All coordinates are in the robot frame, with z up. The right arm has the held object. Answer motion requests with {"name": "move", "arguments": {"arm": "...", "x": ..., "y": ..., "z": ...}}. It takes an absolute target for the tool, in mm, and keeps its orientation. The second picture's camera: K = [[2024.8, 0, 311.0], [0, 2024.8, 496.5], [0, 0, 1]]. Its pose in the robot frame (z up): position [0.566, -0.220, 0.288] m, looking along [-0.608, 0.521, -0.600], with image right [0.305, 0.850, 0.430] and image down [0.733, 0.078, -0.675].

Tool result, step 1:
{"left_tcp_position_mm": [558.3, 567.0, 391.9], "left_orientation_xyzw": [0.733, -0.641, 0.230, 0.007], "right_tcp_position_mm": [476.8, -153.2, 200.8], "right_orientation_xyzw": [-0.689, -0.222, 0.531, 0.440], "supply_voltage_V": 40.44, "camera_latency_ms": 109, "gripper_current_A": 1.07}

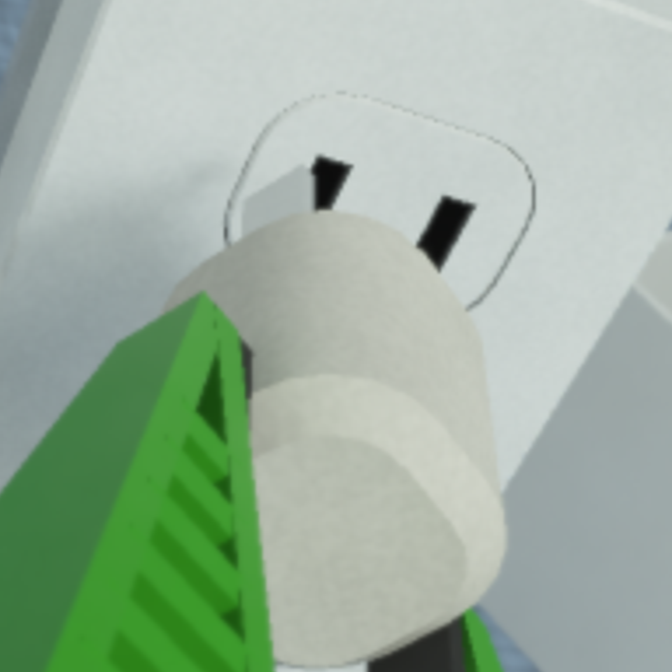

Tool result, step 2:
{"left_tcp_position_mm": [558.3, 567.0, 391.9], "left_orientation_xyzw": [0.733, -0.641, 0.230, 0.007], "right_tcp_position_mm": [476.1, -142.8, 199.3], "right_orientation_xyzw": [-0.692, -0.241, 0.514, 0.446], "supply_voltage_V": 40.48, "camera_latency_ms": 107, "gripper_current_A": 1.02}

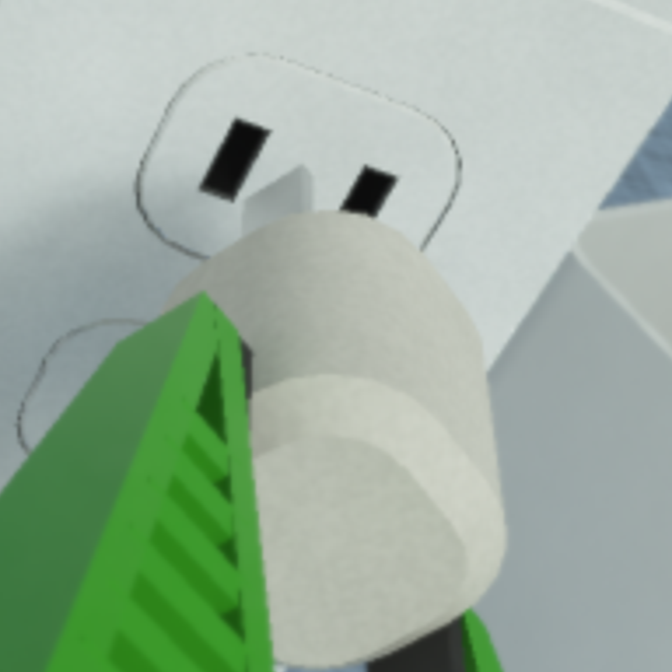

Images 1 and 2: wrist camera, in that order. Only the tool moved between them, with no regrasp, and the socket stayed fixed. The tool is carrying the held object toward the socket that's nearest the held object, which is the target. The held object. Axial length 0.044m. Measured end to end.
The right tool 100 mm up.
{"name": "move", "arguments": {"arm": "right", "x": 476.1, "y": -142.8, "z": 299.3}}
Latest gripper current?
1.02 A
